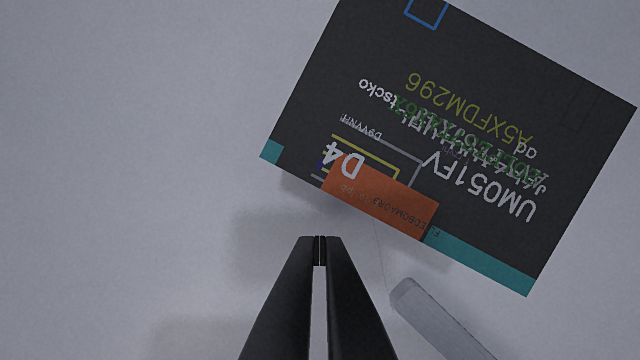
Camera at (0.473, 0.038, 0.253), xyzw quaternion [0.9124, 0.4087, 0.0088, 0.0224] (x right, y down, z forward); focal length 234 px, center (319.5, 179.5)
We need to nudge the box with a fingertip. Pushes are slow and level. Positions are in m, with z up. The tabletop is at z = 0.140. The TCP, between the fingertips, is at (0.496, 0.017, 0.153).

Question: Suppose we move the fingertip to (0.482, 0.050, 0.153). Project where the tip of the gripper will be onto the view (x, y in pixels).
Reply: (355, 163)

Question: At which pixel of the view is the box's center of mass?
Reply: (413, 141)

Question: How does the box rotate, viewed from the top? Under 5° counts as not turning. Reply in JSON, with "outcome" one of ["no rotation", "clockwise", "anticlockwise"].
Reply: {"outcome": "clockwise"}
